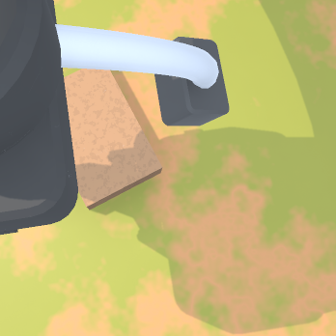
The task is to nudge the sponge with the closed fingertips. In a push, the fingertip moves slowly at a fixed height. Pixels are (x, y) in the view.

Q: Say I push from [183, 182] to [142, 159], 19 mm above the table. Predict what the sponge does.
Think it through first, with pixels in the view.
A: In the view, it goes mostly left.
The center of mass is at [96, 134].
The push's line passes through the center of mass.
Pushing left, through the center of mass, slides it with almost no turn.
Answer: It slides along with almost no turn.
